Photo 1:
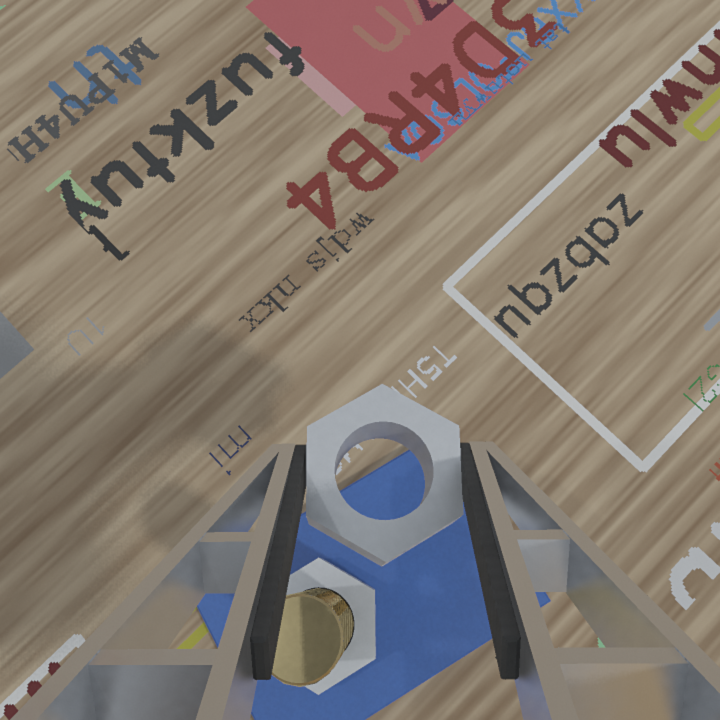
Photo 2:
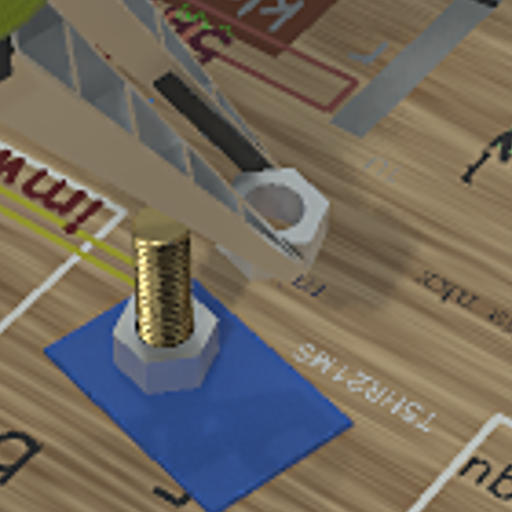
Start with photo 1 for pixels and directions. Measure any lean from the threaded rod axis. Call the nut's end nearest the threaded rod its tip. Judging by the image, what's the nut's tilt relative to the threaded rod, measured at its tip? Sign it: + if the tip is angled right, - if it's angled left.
-3.2°
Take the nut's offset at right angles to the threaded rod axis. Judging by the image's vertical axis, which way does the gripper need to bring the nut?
Down
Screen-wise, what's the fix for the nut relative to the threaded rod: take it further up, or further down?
Take it further down on the screen.
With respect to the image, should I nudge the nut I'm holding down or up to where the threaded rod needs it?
down
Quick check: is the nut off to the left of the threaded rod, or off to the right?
It's off to the right.
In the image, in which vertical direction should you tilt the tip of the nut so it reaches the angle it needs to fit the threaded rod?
Up
